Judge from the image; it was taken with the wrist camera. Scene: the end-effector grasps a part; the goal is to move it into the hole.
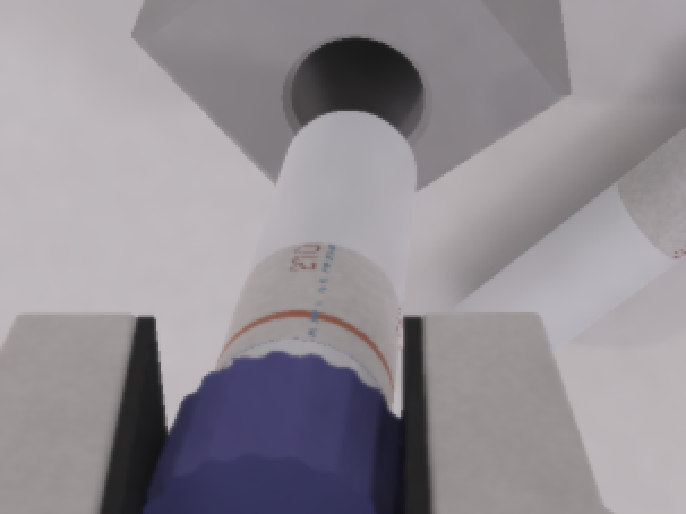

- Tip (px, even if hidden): (351, 170)
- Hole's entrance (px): (357, 101)
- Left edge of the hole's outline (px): (290, 94)
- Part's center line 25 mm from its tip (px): (328, 275)
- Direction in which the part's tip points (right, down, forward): [0.04, -0.42, 0.91]
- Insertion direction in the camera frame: [0.02, -0.58, 0.81]
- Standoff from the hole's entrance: 10 mm
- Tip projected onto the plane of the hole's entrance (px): (356, 119)
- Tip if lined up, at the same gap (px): (351, 152)
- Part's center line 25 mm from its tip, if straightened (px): (334, 320)
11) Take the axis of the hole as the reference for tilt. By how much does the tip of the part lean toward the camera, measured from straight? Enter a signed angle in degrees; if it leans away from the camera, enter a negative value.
-10°
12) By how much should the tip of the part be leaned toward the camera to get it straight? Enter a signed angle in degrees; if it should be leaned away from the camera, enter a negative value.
10°
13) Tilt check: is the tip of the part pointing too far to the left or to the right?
right
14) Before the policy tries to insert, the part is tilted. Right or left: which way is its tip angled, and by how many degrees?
Right, 2 degrees
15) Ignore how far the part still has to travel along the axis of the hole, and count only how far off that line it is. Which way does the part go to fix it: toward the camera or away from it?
Toward the camera, 2 mm.
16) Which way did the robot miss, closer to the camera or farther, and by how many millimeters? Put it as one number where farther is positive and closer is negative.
+2 mm
